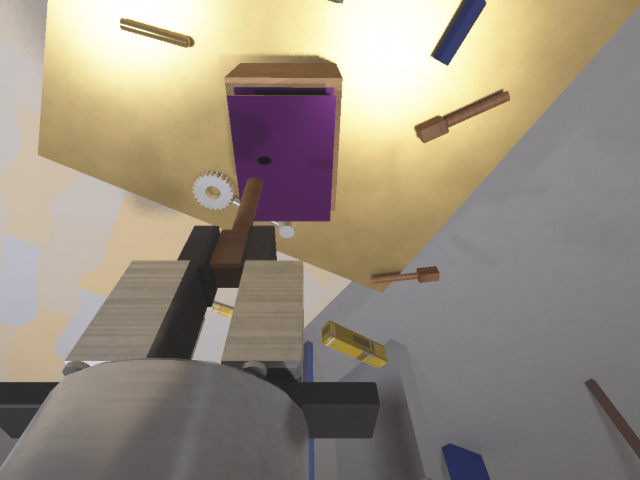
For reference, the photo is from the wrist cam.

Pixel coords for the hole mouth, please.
(264, 160)

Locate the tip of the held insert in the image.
(255, 182)

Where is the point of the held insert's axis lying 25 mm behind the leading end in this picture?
(247, 207)

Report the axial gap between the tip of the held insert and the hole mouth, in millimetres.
42.0

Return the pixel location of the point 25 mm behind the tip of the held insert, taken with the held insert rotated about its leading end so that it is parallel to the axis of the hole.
(247, 206)

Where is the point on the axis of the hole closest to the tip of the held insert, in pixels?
(255, 192)

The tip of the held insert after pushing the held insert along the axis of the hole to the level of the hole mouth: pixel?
(263, 151)

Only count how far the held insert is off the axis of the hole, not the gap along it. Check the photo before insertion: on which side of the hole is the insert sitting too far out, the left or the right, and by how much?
The left, 1.8 mm

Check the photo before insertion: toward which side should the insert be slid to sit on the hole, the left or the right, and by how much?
The right, 1.8 mm

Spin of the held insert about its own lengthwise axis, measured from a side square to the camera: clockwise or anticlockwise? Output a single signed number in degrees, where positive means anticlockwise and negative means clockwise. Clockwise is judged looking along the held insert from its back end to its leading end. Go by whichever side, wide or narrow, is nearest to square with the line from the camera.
19

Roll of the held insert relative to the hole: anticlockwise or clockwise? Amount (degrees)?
0°

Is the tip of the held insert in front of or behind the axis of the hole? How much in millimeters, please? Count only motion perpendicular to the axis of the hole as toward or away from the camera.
5.5 mm in front

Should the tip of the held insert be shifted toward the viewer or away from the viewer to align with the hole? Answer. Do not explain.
Away
